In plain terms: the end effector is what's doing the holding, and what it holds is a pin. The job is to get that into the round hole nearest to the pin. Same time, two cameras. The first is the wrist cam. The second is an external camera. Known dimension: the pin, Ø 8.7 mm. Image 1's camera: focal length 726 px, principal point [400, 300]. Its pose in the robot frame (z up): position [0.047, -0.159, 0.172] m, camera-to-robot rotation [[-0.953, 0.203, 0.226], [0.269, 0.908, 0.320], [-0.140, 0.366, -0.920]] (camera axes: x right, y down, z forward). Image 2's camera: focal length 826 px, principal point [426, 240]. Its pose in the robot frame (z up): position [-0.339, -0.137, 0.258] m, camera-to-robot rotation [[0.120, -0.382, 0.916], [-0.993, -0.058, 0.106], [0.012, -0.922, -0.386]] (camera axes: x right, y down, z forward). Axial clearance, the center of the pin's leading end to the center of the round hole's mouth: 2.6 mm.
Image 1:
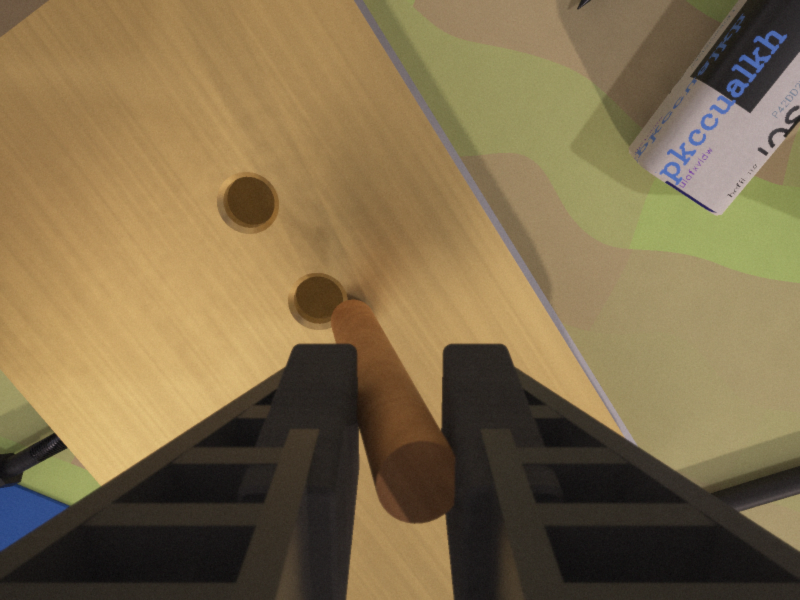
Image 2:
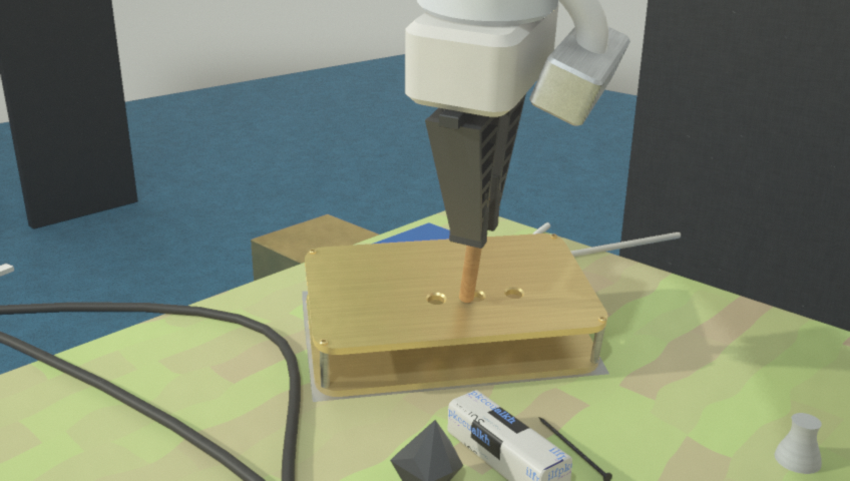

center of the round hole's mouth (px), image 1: [317, 301]
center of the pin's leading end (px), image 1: [352, 321]
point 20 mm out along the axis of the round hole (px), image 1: [305, 334]
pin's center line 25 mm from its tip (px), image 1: [366, 353]
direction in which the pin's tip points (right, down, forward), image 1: [-0.15, -0.18, 0.97]
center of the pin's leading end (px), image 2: [466, 297]
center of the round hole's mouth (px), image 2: [475, 295]
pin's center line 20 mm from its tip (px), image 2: [470, 272]
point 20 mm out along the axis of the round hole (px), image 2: [478, 267]
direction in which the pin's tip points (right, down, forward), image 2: [-0.07, 0.74, 0.67]
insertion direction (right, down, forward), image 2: [-0.04, 0.84, 0.53]
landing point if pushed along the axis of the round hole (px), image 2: [466, 300]
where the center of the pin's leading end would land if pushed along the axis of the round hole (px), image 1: [353, 317]
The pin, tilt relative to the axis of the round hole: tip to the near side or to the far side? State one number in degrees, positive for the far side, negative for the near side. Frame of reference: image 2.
10
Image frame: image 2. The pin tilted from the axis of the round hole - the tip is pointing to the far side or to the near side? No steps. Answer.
far side
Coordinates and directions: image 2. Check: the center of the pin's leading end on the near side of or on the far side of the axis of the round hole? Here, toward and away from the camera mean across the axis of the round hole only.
near side
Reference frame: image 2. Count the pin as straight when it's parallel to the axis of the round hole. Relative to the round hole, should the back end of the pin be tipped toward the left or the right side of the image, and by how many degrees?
Toward the left side, 3 degrees
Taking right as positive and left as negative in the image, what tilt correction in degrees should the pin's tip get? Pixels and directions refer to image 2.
3°
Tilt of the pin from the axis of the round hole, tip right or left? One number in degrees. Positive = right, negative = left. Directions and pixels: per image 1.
-7
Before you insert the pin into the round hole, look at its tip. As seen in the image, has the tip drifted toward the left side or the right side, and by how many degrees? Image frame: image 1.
The left side, 7 degrees
